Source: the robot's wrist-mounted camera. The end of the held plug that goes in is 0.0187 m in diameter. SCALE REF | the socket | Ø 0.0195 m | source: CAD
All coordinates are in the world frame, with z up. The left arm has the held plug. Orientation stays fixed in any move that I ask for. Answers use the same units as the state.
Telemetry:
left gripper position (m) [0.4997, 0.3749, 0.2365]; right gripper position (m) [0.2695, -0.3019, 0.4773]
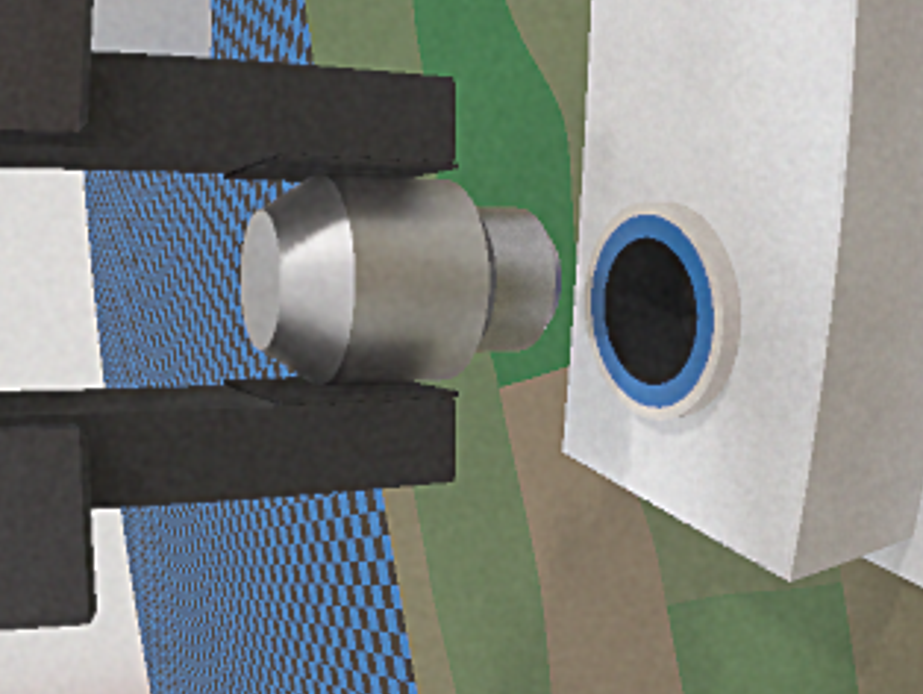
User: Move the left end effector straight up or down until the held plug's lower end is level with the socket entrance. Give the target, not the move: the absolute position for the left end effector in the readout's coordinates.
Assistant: [0.4997, 0.3749, 0.2254]
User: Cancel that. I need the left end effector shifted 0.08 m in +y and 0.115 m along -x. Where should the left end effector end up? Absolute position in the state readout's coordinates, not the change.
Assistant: [0.3847, 0.4549, 0.2365]
